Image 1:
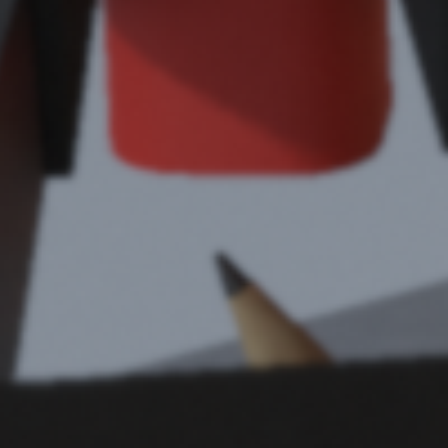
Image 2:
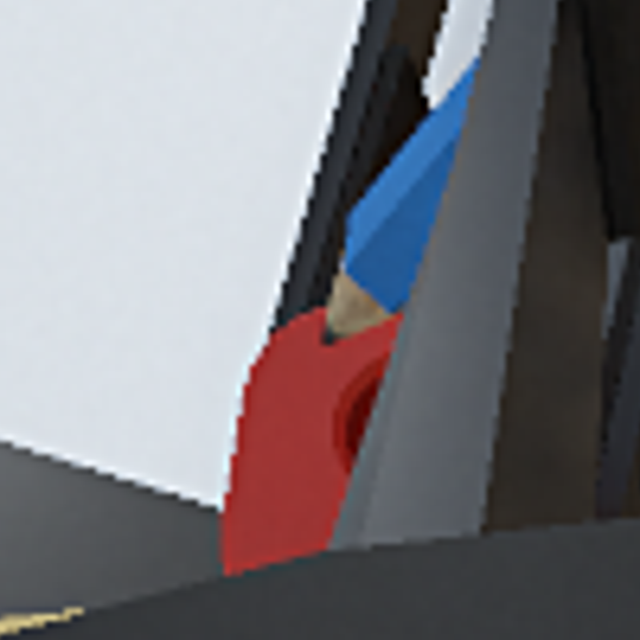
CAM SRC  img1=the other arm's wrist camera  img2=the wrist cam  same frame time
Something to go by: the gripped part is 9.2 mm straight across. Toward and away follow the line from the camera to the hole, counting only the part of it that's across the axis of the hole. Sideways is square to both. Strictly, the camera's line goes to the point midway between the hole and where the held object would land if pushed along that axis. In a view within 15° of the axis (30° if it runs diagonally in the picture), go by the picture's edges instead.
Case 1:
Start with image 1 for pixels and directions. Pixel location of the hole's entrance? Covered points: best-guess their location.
[269, 136]

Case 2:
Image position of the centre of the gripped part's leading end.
[217, 253]

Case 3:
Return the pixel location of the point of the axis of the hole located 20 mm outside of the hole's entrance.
[281, 367]

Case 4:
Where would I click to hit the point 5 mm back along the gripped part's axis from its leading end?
[249, 305]

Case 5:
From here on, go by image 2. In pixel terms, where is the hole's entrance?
[405, 420]

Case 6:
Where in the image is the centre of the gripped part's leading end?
[326, 339]

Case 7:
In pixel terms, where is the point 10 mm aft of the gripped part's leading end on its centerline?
[376, 280]

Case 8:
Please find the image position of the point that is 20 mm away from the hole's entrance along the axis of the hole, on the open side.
[359, 297]

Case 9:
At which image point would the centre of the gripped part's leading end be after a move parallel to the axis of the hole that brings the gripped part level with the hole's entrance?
[349, 395]

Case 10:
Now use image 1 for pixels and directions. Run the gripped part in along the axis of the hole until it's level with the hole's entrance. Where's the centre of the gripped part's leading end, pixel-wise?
[211, 143]

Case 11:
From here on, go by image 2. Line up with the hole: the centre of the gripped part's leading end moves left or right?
right

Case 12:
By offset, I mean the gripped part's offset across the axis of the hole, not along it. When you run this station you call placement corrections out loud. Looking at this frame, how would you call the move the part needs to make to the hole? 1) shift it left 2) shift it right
2

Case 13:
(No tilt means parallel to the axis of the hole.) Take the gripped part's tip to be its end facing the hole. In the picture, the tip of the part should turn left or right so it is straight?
right

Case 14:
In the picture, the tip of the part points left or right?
left

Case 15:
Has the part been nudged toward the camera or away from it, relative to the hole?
Away from it

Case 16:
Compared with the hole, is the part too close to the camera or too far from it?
Too far

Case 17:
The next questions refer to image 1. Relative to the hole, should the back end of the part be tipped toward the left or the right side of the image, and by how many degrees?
Toward the left side, 31 degrees
